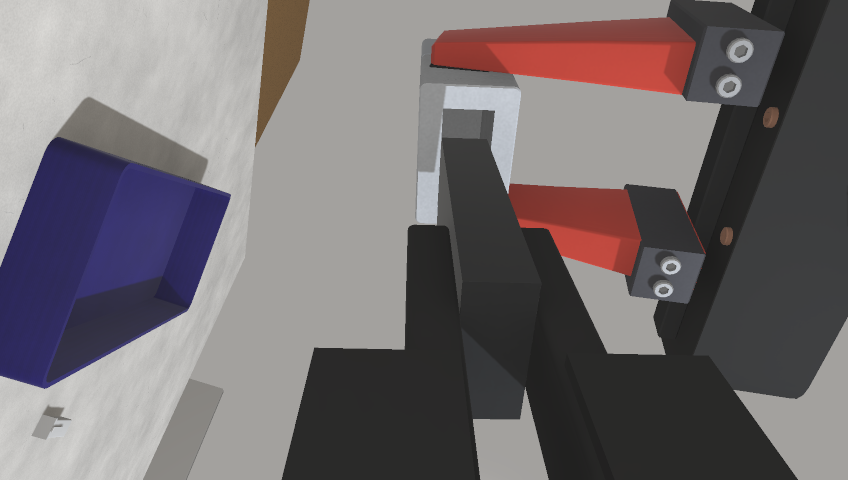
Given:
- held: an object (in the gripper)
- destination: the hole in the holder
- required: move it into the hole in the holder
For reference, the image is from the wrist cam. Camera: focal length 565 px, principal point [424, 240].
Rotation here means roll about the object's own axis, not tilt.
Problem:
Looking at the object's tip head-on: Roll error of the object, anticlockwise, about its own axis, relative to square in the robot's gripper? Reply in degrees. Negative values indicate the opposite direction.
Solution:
0

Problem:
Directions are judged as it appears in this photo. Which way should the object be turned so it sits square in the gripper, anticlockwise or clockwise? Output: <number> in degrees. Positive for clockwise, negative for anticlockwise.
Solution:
0
